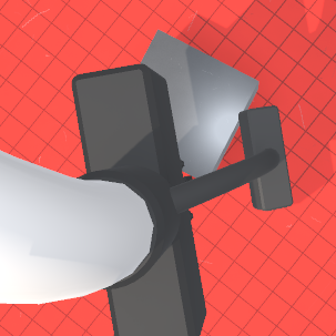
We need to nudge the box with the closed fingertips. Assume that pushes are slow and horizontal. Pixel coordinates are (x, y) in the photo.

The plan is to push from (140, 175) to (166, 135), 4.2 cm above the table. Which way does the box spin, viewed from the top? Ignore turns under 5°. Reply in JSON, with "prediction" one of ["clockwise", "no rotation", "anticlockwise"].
{"prediction": "no rotation"}
